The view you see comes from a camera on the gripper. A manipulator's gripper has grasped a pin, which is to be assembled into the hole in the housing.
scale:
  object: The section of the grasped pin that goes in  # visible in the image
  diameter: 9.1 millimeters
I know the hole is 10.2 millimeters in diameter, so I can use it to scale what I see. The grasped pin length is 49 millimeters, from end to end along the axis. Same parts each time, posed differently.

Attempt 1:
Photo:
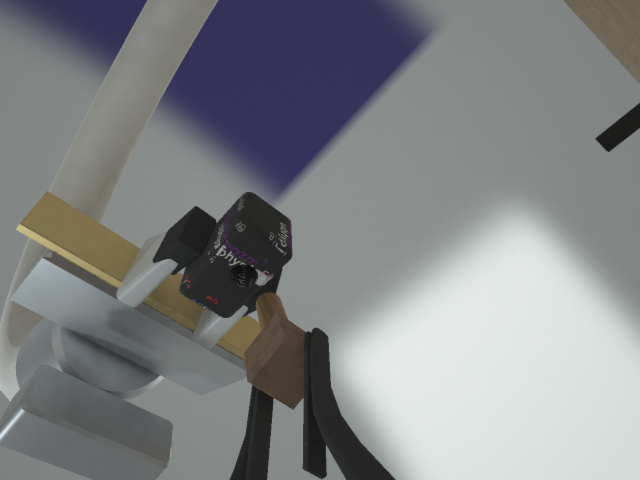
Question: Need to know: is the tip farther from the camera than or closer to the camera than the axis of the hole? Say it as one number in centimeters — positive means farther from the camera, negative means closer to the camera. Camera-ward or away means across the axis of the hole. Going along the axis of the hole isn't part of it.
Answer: +0.66

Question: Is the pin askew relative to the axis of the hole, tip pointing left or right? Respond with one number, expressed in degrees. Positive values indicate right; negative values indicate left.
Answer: -6
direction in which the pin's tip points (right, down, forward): [-0.19, -0.23, 0.95]

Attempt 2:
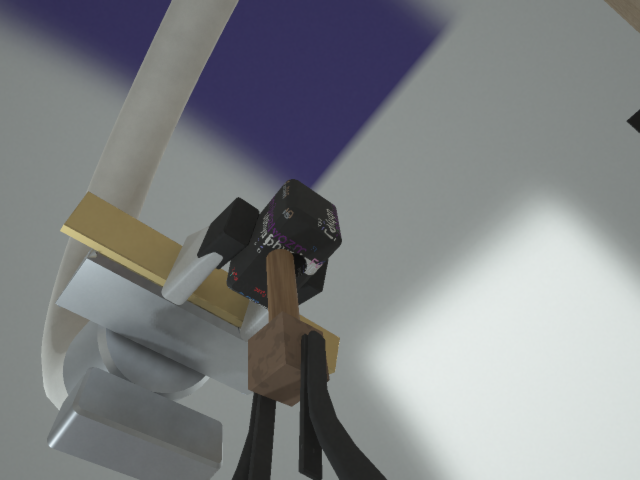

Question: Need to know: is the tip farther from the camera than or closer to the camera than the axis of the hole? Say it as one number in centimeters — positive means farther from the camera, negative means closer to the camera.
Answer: -0.40

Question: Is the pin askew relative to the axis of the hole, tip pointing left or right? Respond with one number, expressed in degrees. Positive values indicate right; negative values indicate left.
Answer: -4
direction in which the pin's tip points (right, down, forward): [-0.10, -0.64, 0.77]
